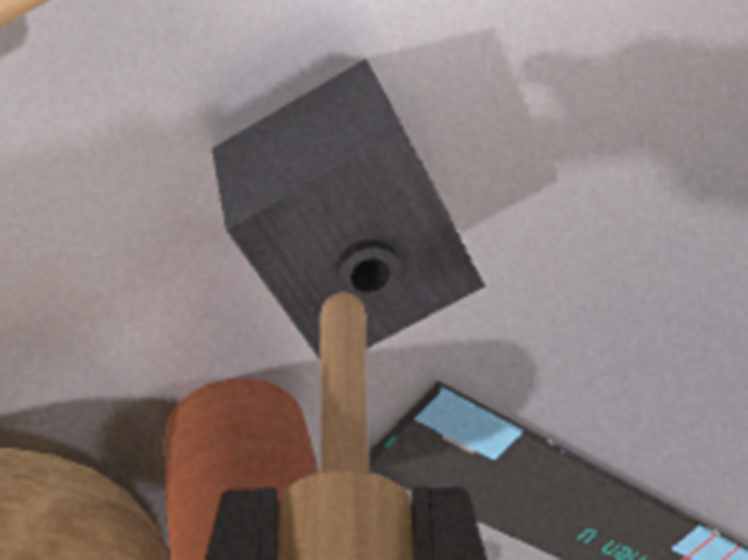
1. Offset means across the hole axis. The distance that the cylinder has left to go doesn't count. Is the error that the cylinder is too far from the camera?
No
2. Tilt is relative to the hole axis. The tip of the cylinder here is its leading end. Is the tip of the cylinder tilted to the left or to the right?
The tip is tilted to the right.
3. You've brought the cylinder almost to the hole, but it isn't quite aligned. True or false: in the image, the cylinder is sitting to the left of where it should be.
True
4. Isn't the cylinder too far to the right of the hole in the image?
No
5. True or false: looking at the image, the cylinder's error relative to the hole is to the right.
False
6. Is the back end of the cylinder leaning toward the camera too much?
No
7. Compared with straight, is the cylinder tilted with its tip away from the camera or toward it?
It's tilted with its tip toward the camera.
